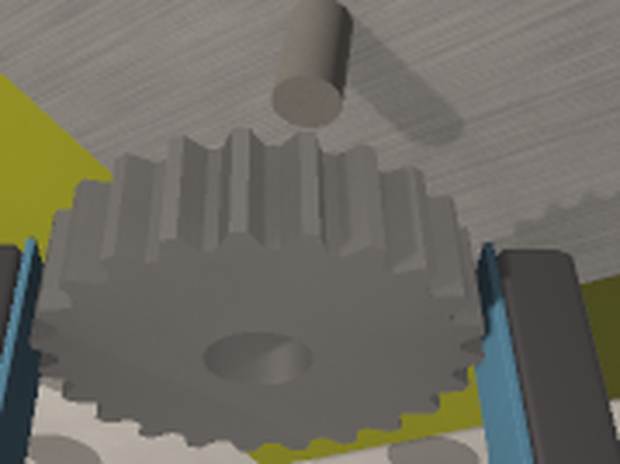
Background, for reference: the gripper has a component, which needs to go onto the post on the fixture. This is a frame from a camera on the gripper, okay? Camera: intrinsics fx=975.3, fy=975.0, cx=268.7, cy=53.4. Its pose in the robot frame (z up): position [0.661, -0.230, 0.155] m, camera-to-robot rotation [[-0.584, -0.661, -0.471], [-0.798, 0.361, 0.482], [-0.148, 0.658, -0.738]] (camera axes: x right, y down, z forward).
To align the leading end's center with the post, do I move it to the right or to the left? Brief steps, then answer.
Leading end at [259, 262], post at [306, 102]
Gap along the axis ≈ 33.0 mm
Pushed straight on, it lands at [292, 90]
Its miss has a component of 16.6 px to the left
Scale that way ≈ 6.37 px/mm
Offset = 16.6 / 6.37 = 2.6 mm
Answer: Right

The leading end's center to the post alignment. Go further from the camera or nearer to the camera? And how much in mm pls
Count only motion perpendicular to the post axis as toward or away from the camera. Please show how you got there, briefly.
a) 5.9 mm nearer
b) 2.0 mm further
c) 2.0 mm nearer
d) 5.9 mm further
Leading end at [259, 262], post at [306, 102]
Gap along the axis ≈ 33.0 mm
Pushed straight on, it lands at [292, 90]
Its miss has a component of 9.2 px nearer to the camera
Scale that way ≈ 4.54 px/mm
Offset = 9.2 / 4.54 = 2.0 mm
Answer: b

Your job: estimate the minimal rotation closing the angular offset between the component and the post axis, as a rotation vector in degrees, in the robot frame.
[-5, 8, 0]

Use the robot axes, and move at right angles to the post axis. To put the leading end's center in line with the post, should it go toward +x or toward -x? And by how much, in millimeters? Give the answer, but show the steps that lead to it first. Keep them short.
Move to the right ≈ 2.6 mm, along [-0.67, -0.74, 0.00]
Move further from the camera ≈ 2.0 mm, along [-0.74, 0.67, 0.00]
x: 2.6 × -0.67 + 2.0 × -0.74 = -3.2 mm
Answer: -x, 3.2 mm

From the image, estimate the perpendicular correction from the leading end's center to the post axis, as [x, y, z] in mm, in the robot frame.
[-3.3, -0.5, 0.0]

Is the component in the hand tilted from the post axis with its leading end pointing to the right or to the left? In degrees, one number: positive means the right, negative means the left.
-9

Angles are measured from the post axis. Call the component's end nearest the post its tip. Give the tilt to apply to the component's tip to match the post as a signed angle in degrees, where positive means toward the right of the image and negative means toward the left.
+9°

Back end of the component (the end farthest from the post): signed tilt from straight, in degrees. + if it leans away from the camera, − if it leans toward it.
3°

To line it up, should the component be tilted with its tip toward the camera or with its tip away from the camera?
Tilt it 3° with its tip away from the camera.

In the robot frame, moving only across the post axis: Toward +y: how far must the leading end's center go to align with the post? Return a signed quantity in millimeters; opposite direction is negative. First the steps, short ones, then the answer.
Move to the right ≈ 2.6 mm, along [-0.67, -0.74, 0.00]
Move further from the camera ≈ 2.0 mm, along [-0.74, 0.67, 0.00]
y: 2.6 × -0.74 + 2.0 × 0.67 = -0.6 mm
Answer: -0.6

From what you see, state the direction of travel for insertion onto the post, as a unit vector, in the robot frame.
[0.00, 0.00, -1.00]

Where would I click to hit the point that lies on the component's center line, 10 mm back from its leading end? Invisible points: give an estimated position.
[258, 332]

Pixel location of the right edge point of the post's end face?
[342, 108]

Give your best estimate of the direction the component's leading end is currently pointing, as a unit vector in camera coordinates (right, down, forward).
[0.00, -0.71, 0.70]

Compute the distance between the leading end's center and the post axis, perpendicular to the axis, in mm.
3.3 mm
